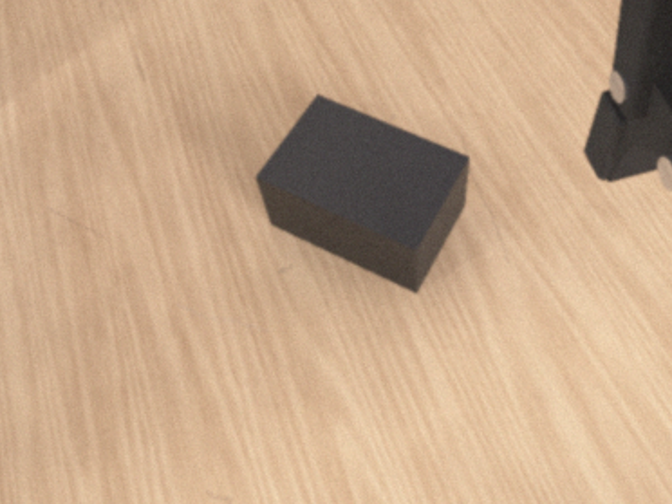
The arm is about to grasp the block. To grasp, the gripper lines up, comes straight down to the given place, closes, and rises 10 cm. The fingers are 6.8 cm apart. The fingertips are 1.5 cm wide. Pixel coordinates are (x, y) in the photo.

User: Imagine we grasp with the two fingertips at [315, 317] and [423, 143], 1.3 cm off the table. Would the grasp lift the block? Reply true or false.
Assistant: true
